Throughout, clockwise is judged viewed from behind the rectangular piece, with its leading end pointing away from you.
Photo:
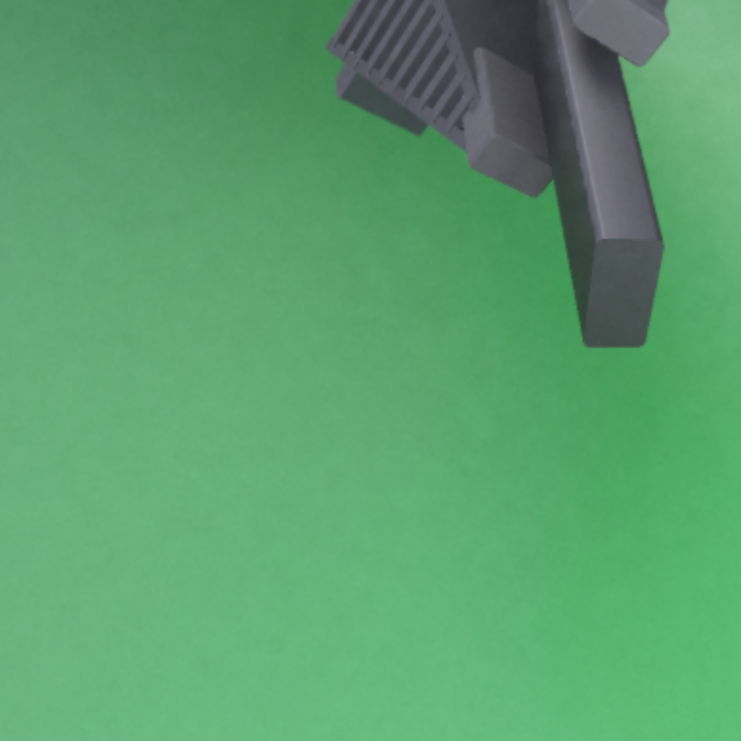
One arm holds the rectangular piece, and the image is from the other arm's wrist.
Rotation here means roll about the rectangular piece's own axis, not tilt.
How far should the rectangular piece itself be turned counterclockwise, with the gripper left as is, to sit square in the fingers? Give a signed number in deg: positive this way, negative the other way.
29
